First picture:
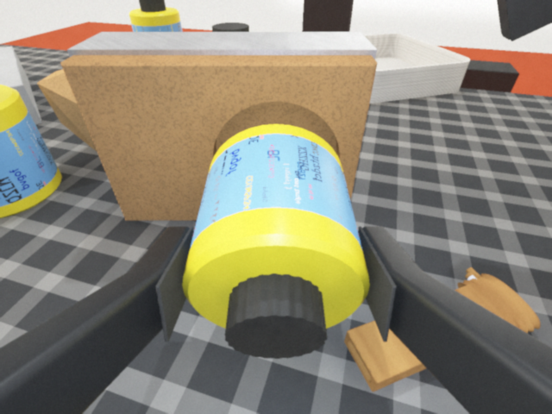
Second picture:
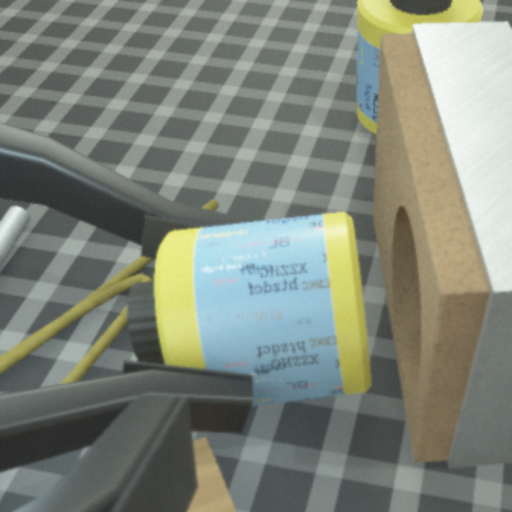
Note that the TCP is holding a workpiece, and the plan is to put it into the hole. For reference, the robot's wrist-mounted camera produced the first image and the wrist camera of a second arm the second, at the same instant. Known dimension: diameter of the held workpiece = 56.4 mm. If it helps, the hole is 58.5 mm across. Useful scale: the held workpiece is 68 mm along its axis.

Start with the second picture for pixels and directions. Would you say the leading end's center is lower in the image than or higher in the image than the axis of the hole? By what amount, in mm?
Higher, 0.1 mm
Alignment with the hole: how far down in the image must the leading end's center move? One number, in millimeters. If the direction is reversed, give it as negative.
+0.1
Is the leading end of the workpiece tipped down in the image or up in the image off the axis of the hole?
Up
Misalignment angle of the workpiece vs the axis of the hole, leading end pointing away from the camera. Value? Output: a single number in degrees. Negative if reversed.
-3
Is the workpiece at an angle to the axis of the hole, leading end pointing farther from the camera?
No
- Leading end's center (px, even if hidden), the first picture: [276, 180]
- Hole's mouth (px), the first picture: [276, 163]
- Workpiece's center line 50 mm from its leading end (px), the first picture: [275, 281]
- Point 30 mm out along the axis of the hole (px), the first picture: [276, 204]
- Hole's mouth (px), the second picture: [405, 300]
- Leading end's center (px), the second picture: [361, 302]
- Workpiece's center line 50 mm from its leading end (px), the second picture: [202, 321]
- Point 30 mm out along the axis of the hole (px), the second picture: [309, 306]
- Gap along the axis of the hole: 13.9 mm
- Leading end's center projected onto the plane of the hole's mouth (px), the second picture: [404, 299]
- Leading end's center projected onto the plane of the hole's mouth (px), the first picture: [276, 163]
